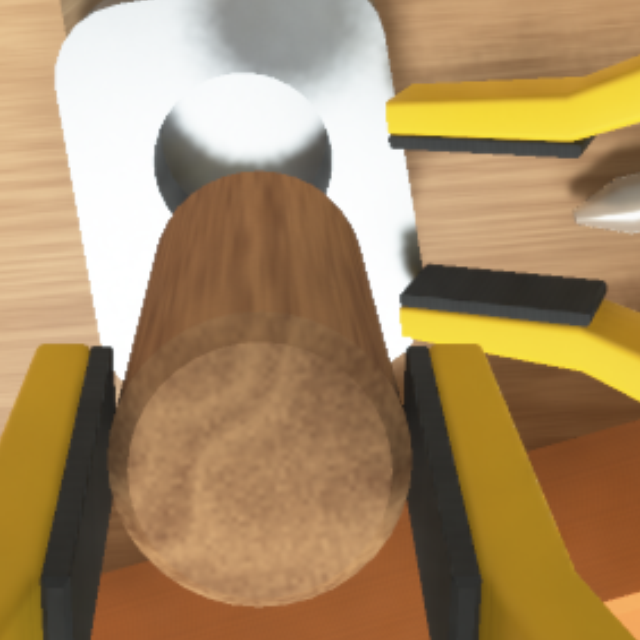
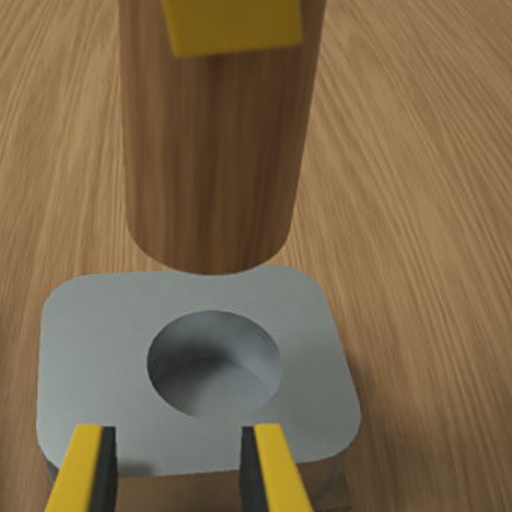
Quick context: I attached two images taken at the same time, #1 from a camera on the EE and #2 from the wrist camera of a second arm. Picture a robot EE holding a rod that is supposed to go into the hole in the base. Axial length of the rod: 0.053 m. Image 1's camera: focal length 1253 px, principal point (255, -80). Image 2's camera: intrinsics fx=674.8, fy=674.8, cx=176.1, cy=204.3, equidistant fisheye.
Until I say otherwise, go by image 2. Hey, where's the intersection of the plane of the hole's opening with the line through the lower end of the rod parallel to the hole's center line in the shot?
(197, 370)
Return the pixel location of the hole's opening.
(215, 362)
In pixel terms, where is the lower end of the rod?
(208, 224)
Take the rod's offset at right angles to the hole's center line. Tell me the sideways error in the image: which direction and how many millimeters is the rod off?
Left, 3.5 mm
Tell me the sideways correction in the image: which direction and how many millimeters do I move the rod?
Right, 3.5 mm
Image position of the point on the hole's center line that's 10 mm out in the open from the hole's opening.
(218, 333)
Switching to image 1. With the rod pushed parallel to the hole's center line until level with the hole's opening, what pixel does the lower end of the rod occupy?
(257, 183)
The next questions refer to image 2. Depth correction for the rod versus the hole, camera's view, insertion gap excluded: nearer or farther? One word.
farther
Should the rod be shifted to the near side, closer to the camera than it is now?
No
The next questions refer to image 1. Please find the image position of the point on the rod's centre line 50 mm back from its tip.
(259, 456)
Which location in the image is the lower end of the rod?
(258, 270)
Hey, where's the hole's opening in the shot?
(243, 161)
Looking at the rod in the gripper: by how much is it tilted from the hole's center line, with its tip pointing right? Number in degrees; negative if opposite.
0
